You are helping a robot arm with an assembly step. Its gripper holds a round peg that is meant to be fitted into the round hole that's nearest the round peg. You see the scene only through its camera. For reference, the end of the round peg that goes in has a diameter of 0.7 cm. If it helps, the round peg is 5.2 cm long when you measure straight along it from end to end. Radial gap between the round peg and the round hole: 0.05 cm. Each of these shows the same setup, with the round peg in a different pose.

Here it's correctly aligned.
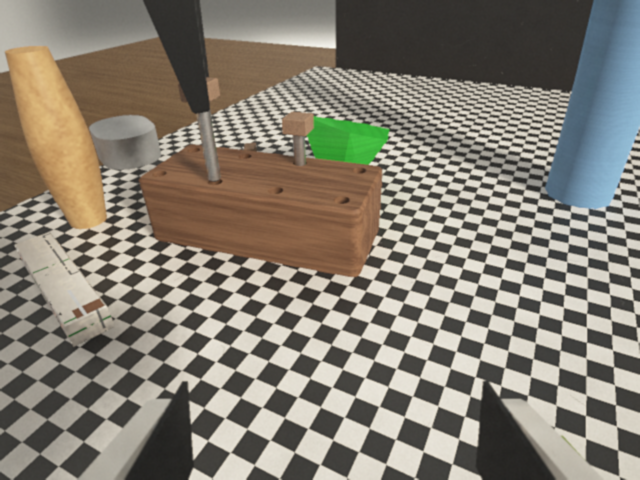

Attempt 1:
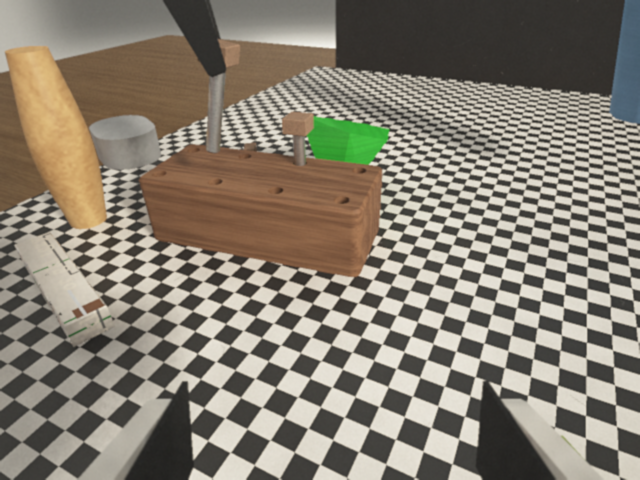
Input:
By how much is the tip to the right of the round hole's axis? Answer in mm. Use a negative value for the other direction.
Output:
1.4
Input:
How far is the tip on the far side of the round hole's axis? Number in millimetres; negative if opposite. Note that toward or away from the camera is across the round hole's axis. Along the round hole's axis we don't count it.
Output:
-6.3
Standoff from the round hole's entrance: 19.6 mm

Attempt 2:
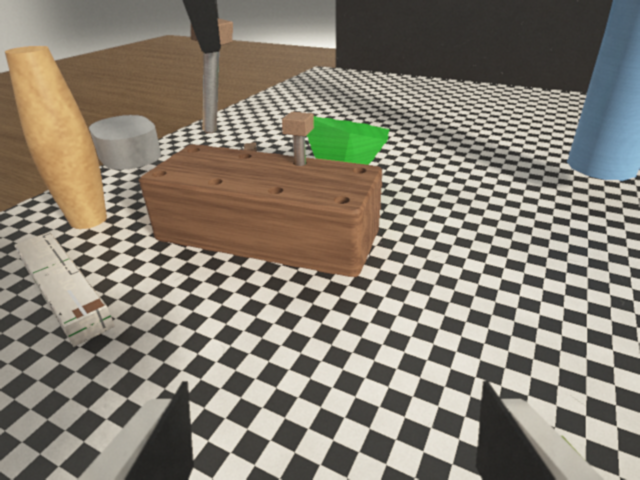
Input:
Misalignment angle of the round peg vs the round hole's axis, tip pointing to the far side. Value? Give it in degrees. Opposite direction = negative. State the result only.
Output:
4
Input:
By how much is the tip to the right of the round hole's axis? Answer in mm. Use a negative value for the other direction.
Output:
1.4
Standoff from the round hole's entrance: 27.9 mm

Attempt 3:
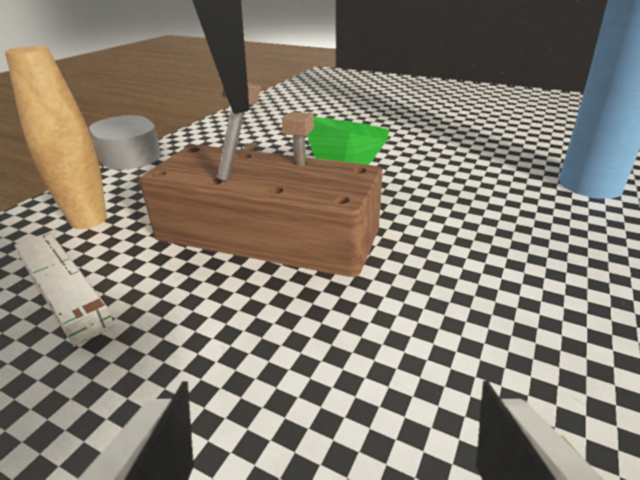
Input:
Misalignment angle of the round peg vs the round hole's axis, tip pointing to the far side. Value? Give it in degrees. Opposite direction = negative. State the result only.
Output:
-4
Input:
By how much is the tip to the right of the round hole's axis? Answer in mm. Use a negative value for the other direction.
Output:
4.2
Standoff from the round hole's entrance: 0.9 mm

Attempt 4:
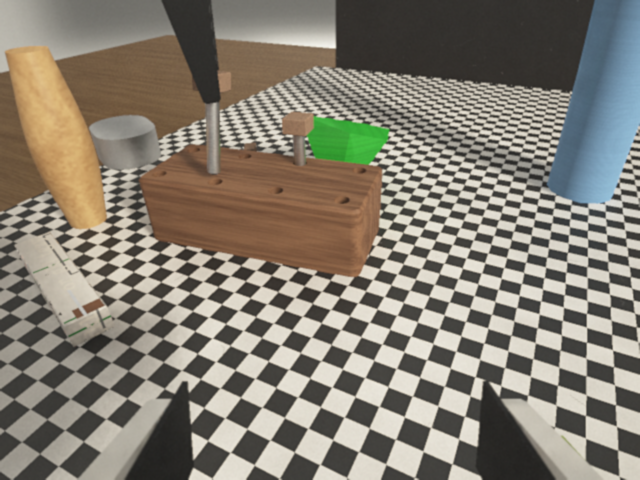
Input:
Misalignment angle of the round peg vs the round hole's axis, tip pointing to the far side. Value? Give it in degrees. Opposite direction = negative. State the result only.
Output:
-4
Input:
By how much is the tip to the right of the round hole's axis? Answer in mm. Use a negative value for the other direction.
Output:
0.2
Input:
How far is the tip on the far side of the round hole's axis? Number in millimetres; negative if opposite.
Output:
1.8
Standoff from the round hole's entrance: 4.0 mm
